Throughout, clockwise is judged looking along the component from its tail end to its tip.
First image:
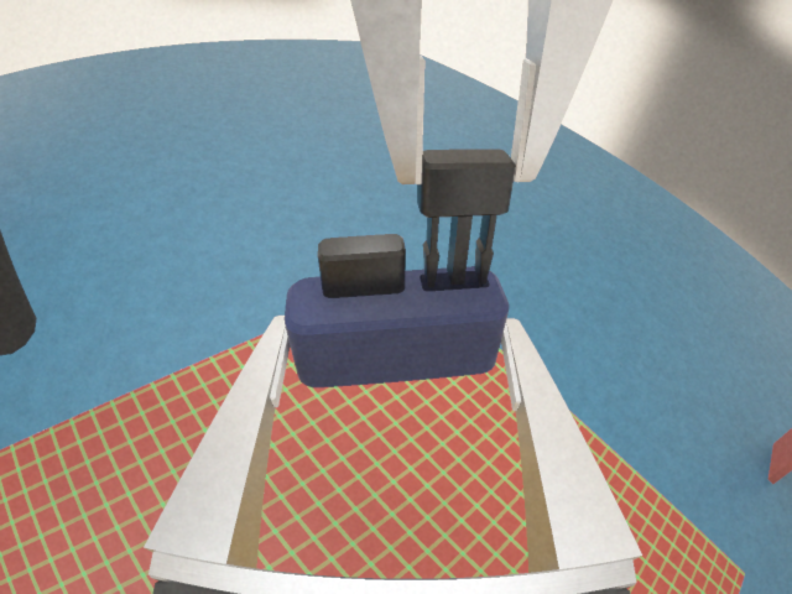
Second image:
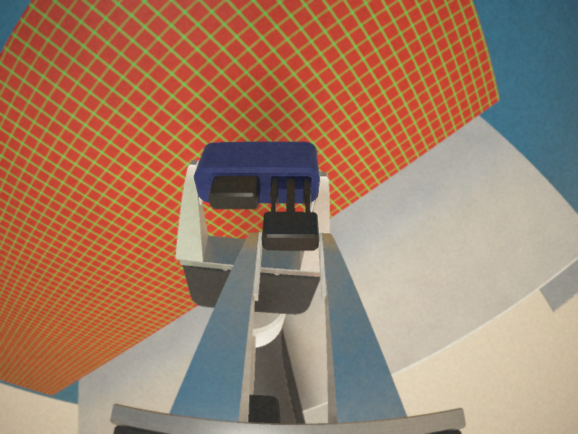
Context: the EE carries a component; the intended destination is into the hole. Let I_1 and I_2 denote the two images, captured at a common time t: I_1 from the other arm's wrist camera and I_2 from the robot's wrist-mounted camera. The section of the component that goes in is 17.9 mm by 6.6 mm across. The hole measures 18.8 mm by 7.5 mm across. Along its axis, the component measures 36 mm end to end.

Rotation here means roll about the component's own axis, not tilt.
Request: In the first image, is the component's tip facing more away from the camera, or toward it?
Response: away
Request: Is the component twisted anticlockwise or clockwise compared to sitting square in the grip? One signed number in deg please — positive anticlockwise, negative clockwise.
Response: 0
